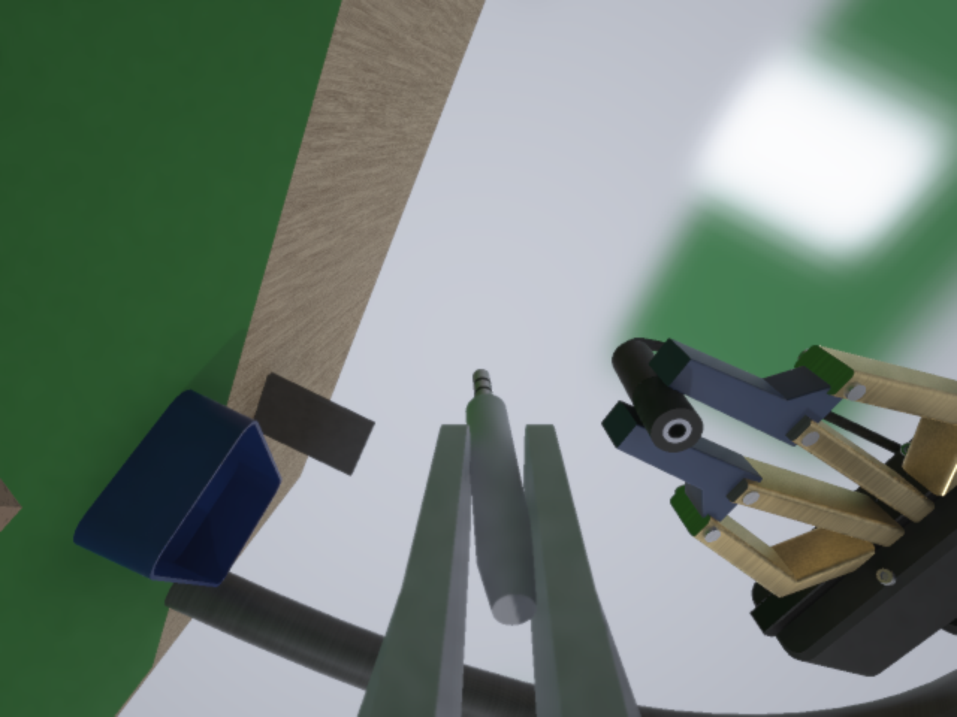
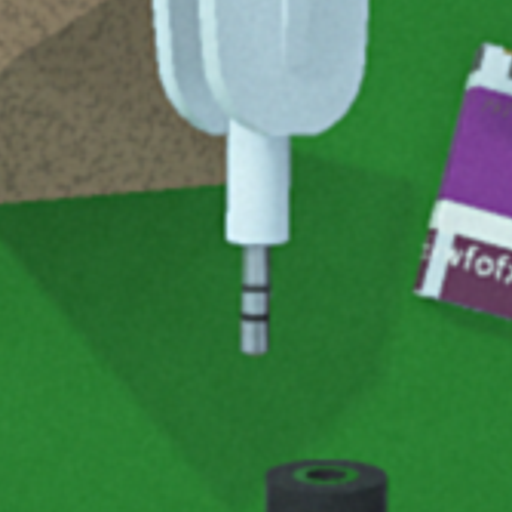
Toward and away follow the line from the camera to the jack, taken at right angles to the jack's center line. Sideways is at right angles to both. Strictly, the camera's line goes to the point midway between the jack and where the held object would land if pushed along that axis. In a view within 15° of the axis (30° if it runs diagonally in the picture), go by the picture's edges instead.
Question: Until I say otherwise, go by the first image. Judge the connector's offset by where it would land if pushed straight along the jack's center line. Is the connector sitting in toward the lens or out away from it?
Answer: in

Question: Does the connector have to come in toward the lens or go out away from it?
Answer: out

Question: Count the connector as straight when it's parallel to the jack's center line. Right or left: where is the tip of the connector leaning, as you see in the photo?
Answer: left

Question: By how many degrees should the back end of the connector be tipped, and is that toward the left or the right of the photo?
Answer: 3°, toward the left.

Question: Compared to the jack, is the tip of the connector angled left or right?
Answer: Left.

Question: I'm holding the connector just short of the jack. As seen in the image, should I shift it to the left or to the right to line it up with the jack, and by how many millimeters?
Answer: To the right, 34.2 mm
